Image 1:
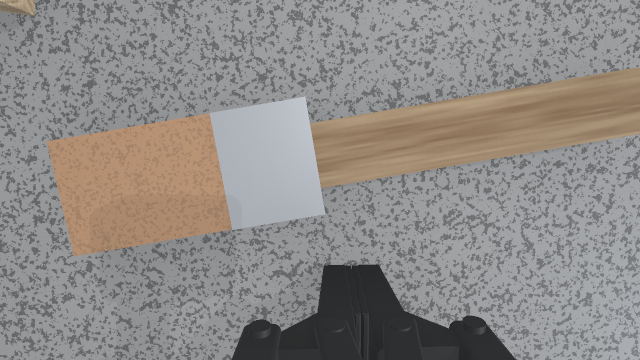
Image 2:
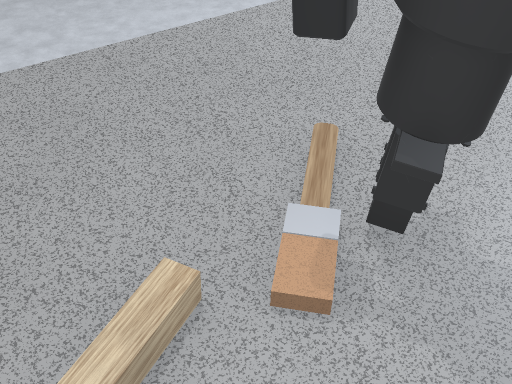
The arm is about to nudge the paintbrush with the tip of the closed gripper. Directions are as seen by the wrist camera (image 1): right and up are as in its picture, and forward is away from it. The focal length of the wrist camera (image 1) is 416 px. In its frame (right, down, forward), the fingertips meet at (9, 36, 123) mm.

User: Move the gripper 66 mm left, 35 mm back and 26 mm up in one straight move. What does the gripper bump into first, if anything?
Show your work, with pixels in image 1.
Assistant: Path of the gripper's tip: (351, 301) to (54, 225)
Height above the table: 7 mm to 38 mm
Nothing is in the way.
Answer: Nothing
